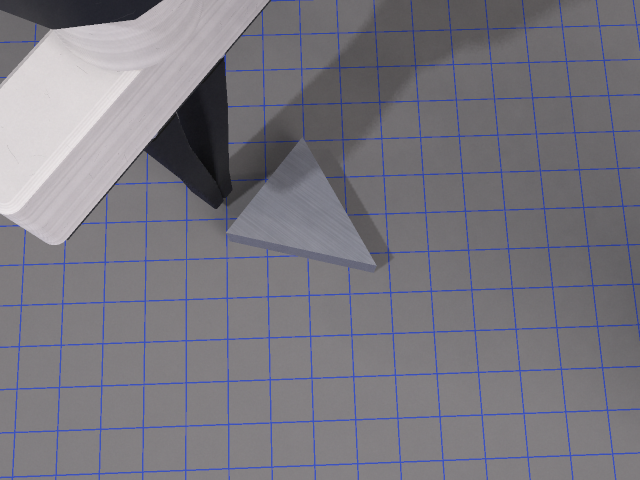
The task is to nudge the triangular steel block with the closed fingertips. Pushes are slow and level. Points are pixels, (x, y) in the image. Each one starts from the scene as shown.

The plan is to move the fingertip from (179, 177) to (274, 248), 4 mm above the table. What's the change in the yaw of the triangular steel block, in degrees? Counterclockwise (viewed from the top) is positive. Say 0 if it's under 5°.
36

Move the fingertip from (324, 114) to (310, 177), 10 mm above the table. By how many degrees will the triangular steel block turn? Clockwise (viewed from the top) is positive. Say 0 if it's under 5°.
-20

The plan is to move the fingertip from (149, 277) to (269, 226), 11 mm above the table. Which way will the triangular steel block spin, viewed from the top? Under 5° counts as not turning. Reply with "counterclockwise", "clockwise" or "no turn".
clockwise

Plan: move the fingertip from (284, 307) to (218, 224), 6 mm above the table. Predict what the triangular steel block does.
It slides, and turns clockwise by about 15° (seen from above).

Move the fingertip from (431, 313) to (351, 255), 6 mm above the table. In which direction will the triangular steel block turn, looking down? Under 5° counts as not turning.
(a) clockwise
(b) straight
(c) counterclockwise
b

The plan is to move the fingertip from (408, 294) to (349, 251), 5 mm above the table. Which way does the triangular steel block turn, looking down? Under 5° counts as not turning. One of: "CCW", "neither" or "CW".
neither

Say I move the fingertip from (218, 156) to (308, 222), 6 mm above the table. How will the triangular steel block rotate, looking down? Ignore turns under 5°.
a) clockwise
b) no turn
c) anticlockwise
b

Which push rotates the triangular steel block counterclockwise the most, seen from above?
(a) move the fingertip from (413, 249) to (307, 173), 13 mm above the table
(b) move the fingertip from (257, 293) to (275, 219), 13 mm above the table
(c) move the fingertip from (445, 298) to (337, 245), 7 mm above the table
(a)
